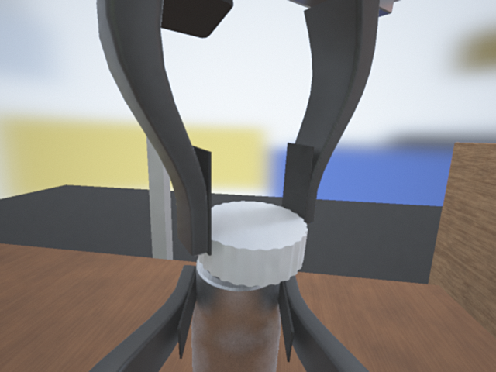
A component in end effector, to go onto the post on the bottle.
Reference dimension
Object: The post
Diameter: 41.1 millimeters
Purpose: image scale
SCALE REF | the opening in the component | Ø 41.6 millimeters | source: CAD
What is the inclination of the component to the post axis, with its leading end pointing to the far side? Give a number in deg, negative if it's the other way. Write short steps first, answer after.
If it were straight, the component would be seen about 59° from end-on
It's seen about 58° from end-on
Its back end leans 59 - 58 = 1° to the near side, so its leading end points to the far side
Answer: 1

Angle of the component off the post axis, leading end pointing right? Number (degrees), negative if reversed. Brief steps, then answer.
Leading end at (250, 251)
10 mm back along its center line: (251, 231)
If it were straight, that would be at (251, 231)
The difference has a component of 0.2 px right
At about 2.27 px/mm, that's 0.2 / 2.27 = 0.1 mm
Its back end leans asin(0.1 / 10) = 1° that way, so its leading end points left
Answer: -1

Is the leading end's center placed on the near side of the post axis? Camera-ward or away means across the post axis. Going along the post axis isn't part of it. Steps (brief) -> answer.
Leading end at (250, 251), post at (239, 260)
Gap along the axis ≈ 9.6 mm
Pushed straight on, it lands at (249, 269)
Its miss has a component of 8.3 px to the near side
Scale that way ≈ 1.24 px/mm
Offset = 8.3 / 1.24 = 6.7 mm
Answer: yes

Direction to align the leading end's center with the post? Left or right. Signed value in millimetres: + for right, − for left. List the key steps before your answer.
Leading end at (250, 251), post at (239, 260)
Gap along the axis ≈ 9.6 mm
Pushed straight on, it lands at (249, 269)
Its miss has a component of 10.5 px right
Scale that way ≈ 2.1 px/mm
Offset = 10.5 / 2.1 = 5.0 mm
Answer: -5.0
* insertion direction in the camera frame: [-0.05, 0.96, 0.29]
